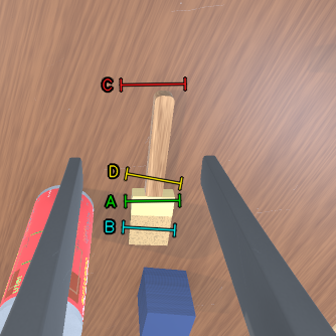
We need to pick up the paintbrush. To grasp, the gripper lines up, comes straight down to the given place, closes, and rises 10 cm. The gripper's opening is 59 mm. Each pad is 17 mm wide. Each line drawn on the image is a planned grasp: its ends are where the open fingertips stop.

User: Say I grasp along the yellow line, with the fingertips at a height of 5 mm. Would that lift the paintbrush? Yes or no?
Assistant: Yes
